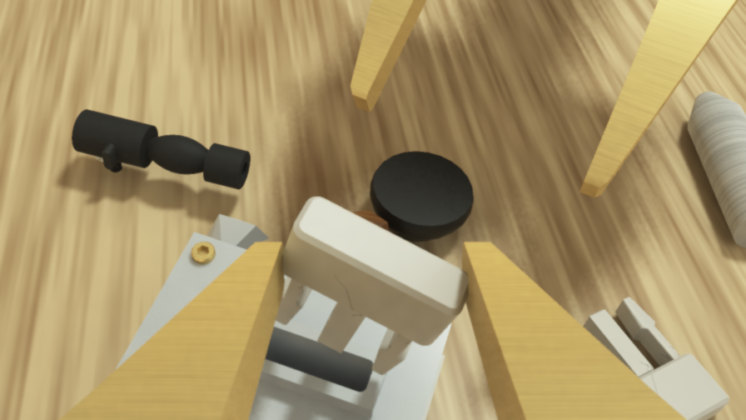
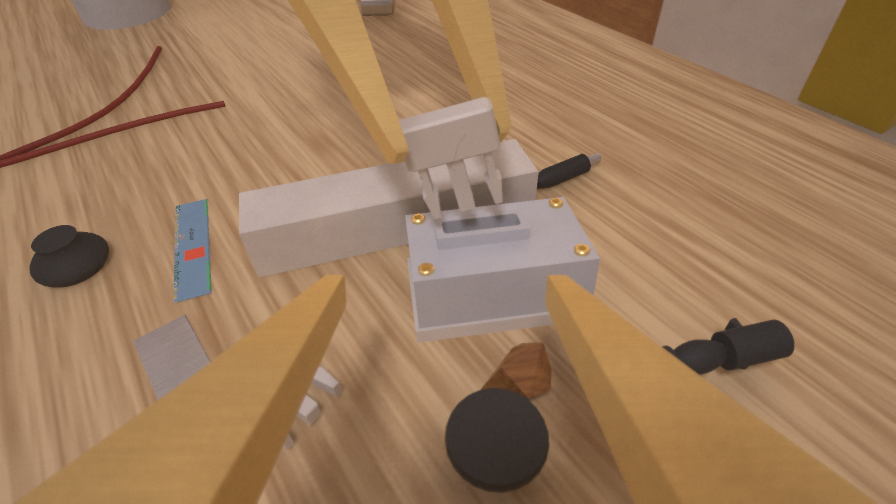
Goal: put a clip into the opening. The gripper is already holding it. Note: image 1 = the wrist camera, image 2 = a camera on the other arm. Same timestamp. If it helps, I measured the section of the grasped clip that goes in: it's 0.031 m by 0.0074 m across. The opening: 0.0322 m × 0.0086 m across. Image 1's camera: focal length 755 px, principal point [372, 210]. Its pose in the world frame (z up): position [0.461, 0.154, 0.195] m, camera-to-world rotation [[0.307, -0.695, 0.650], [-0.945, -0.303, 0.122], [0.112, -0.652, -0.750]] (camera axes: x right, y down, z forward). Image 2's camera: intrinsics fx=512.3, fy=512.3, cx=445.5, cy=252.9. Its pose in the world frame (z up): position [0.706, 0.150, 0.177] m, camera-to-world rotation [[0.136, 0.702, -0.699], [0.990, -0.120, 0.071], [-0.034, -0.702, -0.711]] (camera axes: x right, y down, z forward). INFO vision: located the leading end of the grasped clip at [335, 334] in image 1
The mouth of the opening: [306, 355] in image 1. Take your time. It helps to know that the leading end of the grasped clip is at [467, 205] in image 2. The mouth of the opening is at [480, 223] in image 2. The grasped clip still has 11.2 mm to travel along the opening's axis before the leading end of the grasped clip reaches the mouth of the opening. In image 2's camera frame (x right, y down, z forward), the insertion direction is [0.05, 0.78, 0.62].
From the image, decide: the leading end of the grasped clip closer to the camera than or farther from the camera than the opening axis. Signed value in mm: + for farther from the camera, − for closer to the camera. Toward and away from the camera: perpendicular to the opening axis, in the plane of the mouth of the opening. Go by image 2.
-3
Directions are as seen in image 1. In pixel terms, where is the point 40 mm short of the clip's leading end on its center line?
[384, 253]
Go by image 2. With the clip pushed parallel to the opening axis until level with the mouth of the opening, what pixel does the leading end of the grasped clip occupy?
[467, 228]
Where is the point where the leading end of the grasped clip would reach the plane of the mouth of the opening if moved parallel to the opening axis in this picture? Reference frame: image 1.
[333, 354]
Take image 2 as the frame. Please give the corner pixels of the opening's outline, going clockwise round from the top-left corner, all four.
[441, 222], [516, 213], [521, 224], [443, 233]
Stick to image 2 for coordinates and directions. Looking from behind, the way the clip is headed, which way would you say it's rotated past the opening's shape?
Clockwise.
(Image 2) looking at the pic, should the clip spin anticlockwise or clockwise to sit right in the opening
anticlockwise
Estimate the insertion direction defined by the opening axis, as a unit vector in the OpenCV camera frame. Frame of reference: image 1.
[-0.07, 0.56, 0.82]
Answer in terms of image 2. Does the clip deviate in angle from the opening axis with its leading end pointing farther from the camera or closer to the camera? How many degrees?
farther, 3.3°
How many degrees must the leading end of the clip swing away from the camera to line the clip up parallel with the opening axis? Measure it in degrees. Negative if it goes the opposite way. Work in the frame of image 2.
-3.3
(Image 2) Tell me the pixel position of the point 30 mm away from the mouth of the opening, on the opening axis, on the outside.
[480, 158]
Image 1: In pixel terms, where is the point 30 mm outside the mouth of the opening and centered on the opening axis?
[307, 297]
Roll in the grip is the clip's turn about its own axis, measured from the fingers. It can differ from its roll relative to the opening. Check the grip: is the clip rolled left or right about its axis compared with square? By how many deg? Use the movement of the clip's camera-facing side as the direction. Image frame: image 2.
left, 22.7°
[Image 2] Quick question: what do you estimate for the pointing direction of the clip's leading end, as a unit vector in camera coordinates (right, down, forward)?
[0.24, 0.73, 0.64]
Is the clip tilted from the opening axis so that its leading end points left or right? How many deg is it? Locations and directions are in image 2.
right, 11.2°
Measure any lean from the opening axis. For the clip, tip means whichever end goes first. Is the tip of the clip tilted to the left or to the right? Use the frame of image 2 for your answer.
The tip is tilted to the right.
